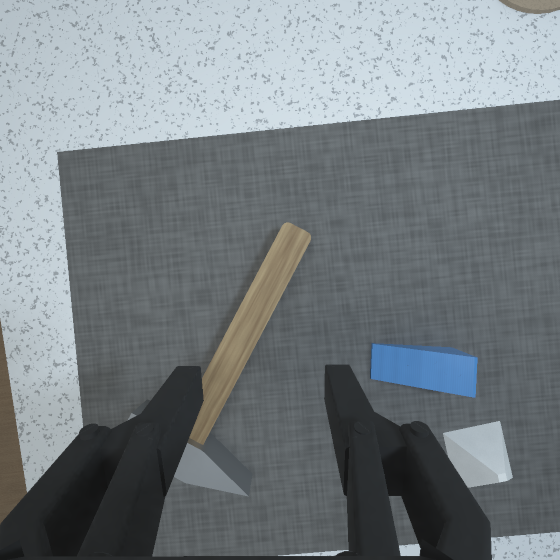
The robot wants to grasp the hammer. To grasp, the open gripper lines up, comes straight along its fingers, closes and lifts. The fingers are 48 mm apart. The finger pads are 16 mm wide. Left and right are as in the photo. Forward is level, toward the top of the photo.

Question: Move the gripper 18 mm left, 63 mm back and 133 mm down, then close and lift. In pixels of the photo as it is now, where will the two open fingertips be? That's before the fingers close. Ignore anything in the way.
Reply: (222, 408) and (281, 407)

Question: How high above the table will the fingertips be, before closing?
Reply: 10 mm

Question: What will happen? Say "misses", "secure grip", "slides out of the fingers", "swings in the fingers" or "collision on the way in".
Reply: collision on the way in
